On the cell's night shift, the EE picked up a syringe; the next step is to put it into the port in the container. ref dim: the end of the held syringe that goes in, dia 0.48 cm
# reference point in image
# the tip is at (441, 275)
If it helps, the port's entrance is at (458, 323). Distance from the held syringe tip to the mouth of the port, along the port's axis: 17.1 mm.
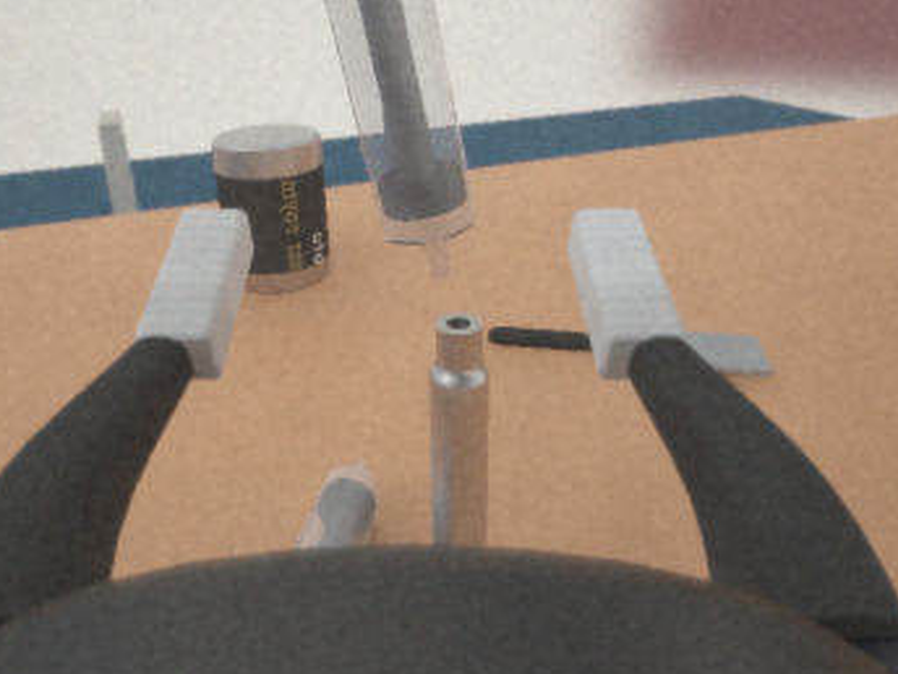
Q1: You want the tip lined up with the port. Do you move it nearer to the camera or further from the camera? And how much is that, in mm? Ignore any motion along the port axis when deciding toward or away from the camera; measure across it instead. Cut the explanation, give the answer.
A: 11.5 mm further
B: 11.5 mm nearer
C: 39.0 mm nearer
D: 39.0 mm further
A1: A
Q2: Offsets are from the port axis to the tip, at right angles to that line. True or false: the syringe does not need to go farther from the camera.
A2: False
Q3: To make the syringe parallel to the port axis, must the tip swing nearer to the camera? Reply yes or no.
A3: yes
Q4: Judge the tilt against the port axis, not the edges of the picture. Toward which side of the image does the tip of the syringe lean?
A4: Right
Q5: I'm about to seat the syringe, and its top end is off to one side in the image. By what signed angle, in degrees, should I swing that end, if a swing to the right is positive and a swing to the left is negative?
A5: 10.7°
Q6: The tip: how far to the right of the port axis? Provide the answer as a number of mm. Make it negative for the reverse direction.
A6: -3.6
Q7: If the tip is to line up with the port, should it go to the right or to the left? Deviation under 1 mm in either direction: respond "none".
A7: right
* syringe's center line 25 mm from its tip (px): (415, 159)
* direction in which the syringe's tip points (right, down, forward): [0.21, 0.90, 0.38]
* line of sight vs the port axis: 61.9 deg
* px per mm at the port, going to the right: 4.4
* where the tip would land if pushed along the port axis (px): (442, 349)
